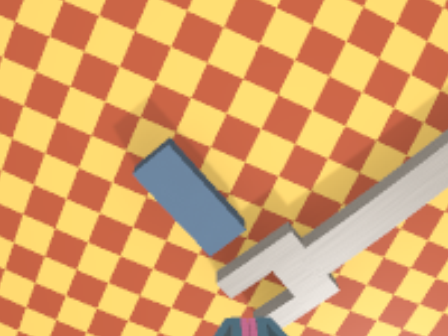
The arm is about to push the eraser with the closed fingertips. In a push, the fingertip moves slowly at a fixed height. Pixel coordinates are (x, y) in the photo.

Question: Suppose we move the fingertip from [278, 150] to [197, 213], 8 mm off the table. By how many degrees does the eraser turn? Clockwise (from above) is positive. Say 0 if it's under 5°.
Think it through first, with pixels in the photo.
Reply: In the photo, it goes mostly left.
The center of mass is at [190, 197].
The push's line passes below the center of mass.
Pushing left, below the center of mass, turns it clockwise.
Answer: 33
